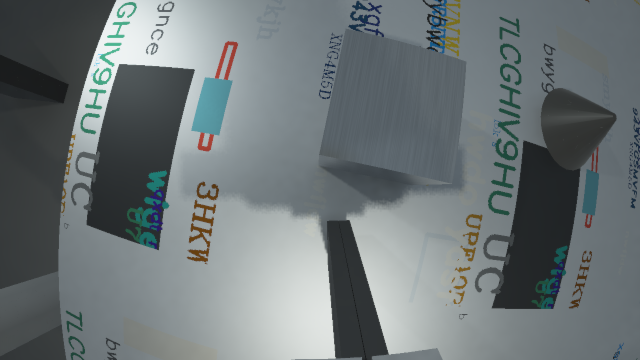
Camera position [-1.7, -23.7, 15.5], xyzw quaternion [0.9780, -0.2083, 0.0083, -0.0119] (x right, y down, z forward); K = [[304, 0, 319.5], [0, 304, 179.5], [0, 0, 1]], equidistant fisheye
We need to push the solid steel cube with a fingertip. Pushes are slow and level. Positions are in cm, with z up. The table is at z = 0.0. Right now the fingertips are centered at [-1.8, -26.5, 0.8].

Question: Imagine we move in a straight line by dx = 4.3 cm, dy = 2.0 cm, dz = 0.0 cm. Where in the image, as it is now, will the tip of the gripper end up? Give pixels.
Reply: [400, 168]

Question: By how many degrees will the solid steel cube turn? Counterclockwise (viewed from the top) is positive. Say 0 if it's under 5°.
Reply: 24
